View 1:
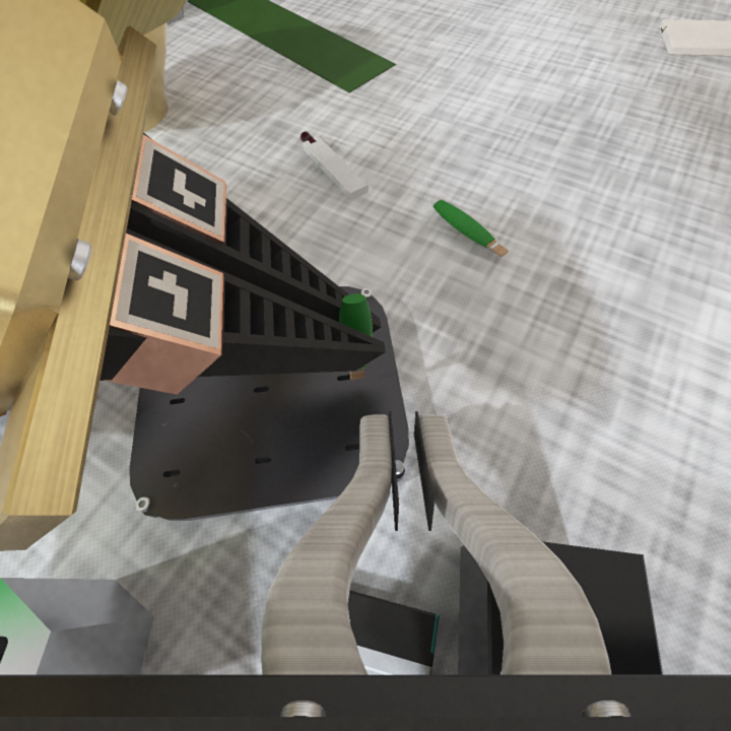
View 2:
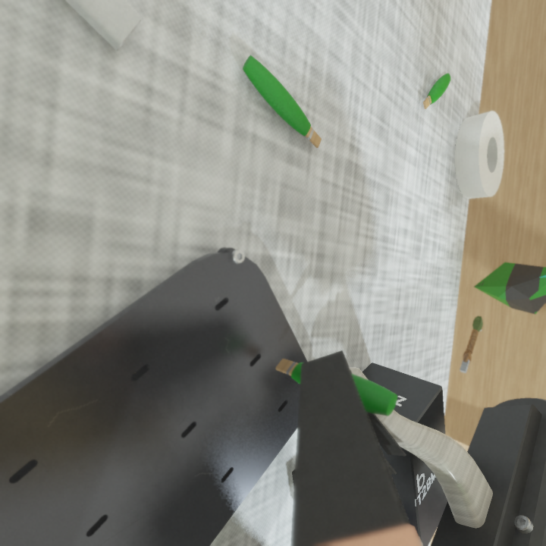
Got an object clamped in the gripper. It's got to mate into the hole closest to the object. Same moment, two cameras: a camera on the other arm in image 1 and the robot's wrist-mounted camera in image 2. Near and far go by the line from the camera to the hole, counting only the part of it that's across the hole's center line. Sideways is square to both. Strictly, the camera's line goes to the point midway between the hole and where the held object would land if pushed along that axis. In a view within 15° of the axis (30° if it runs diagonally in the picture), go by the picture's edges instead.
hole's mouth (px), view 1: [344, 377]
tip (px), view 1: [357, 377]
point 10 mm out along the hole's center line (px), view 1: [341, 363]
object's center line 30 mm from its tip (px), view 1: [354, 316]
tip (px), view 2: [280, 364]
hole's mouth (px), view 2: [255, 360]
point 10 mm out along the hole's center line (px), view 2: [276, 370]
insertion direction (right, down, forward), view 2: [-0.65, -0.08, 0.76]
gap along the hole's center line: 5.8 mm
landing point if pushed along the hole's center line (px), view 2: [268, 358]
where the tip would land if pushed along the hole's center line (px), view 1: [358, 385]
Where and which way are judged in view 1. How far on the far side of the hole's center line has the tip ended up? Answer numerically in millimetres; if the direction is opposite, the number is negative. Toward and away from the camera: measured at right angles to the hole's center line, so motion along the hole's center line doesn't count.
-3.5
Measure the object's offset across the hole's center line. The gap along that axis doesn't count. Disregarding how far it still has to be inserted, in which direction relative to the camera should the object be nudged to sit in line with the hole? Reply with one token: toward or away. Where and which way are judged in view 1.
away
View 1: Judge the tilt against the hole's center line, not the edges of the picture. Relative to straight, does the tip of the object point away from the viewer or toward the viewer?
toward
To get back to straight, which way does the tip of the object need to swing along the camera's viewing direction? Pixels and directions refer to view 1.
Away from the camera
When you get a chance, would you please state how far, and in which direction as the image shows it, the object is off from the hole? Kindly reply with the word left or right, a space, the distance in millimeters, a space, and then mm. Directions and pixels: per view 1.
right 3.9 mm
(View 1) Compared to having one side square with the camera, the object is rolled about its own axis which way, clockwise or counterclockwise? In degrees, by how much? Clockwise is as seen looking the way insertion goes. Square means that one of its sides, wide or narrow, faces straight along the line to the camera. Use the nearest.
counterclockwise, 7°
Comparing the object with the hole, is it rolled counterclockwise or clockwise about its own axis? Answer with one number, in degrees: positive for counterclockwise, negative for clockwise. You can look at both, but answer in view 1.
2
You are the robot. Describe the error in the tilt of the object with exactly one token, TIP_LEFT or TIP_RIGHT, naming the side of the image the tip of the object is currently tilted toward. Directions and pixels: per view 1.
TIP_LEFT
